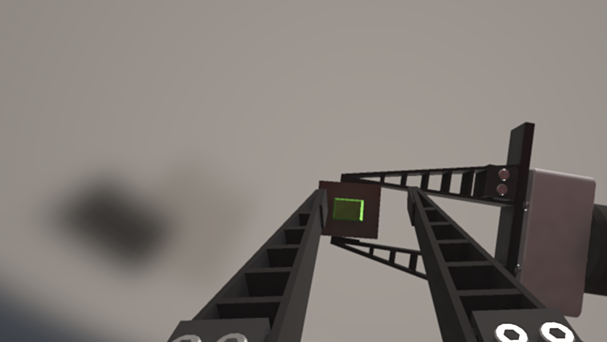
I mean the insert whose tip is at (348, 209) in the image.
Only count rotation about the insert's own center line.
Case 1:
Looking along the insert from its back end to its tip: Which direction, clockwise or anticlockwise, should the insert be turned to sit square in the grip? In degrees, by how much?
anticlockwise, 5 degrees
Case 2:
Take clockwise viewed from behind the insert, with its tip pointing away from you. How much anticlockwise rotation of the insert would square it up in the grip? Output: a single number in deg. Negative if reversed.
5
